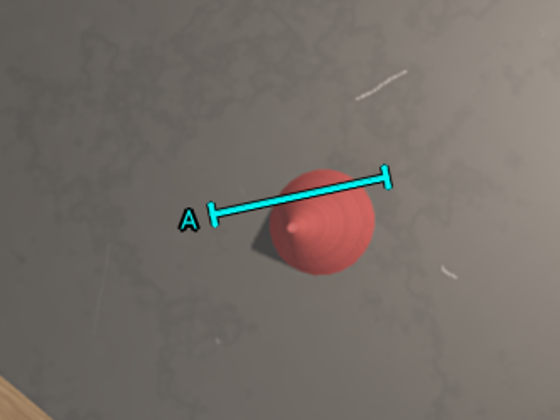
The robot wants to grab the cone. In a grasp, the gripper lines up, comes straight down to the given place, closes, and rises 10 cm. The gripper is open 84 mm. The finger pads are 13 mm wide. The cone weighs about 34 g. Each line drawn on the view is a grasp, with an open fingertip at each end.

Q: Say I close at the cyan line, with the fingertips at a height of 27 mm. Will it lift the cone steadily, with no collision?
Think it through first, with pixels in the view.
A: Open fingertips: [212, 214] and [386, 177]
Way in: clear.
The fingers overlap it by 9 mm from their tips.
They meet a corner or a slope.
That's too steep for friction to hold.
Answer: No.
